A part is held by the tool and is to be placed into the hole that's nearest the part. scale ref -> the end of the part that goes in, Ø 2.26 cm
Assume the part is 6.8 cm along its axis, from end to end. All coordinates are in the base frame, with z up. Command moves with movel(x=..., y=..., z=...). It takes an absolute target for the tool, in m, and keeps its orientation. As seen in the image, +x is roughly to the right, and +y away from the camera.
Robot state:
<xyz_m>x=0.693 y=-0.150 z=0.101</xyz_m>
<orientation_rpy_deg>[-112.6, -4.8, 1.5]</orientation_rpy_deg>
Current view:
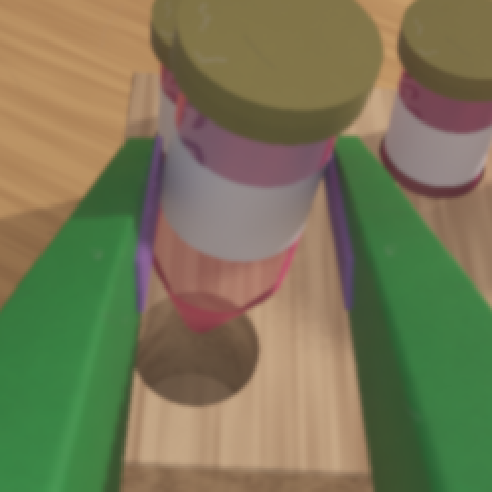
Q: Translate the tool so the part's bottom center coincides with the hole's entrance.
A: movel(x=0.693, y=-0.144, z=0.083)
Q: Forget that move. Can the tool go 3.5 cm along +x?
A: movel(x=0.728, y=-0.150, z=0.101)
